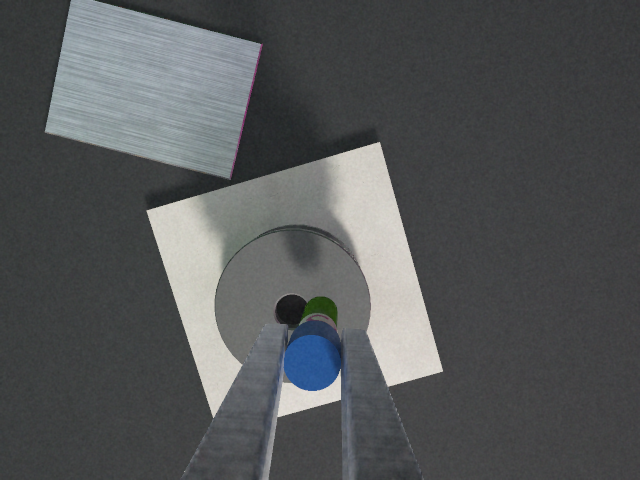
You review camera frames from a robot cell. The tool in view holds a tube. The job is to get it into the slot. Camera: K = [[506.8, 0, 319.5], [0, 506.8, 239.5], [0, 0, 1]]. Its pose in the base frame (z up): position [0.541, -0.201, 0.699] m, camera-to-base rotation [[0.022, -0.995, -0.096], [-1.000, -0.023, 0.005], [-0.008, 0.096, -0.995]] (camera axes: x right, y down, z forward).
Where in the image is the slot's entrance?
(292, 311)
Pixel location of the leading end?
(321, 312)
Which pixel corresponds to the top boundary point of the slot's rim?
(292, 294)
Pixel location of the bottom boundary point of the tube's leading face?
(321, 327)
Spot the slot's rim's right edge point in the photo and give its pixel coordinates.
(309, 311)
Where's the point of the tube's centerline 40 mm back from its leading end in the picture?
(313, 355)
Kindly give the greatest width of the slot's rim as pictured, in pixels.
34 px
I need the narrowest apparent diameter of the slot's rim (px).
33 px
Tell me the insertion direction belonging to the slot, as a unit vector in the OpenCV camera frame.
[0.01, -0.10, 1.00]
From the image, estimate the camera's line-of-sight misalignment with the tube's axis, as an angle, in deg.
14°
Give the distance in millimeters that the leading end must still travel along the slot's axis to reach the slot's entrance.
Can't tell exactly from nearly end-on: probably 0 to 14 mm. A look from the side would settle it.
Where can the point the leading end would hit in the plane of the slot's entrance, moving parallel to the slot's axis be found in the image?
(321, 305)
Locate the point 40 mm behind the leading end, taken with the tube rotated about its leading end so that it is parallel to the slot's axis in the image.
(320, 355)
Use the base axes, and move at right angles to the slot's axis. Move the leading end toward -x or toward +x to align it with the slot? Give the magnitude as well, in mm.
-x, 2 mm
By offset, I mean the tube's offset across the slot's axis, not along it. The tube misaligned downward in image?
No
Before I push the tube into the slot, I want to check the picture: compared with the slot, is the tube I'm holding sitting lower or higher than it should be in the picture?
higher
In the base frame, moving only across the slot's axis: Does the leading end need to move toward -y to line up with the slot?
No
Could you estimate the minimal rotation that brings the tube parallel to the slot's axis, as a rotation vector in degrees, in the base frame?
[2, 0, 0]
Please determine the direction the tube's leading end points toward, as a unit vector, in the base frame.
[0.00, -0.04, -1.00]
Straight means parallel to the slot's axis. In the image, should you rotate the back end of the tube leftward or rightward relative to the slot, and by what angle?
Rightward, 2°
